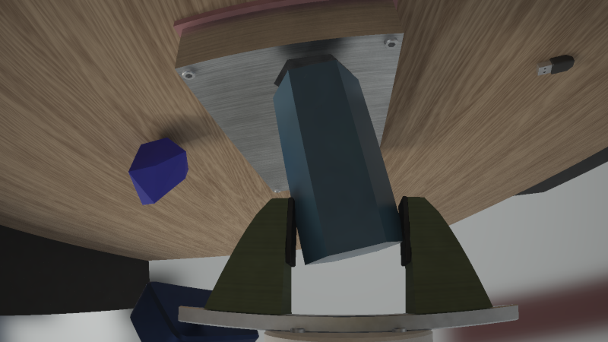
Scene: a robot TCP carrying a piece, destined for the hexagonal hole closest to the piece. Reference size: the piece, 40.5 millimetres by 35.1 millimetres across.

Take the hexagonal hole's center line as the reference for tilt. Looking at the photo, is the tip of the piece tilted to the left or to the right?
To the left.

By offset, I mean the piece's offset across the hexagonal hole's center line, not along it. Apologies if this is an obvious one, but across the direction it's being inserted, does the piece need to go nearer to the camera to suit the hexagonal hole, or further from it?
further

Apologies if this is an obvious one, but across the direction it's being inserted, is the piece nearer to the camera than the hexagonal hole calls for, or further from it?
nearer

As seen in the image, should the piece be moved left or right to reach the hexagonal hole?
Left

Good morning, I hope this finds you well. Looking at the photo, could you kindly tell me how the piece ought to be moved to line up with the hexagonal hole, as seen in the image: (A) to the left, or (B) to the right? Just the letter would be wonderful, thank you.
A
